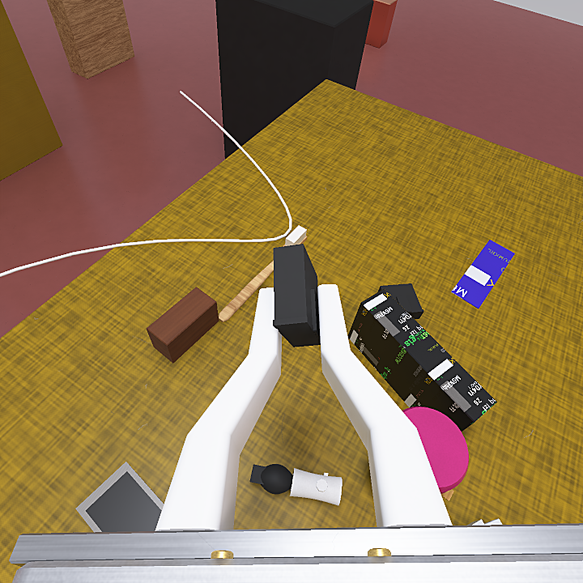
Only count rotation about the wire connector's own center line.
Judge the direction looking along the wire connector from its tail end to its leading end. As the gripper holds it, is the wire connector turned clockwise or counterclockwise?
counterclockwise
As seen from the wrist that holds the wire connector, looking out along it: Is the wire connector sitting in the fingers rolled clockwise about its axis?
no
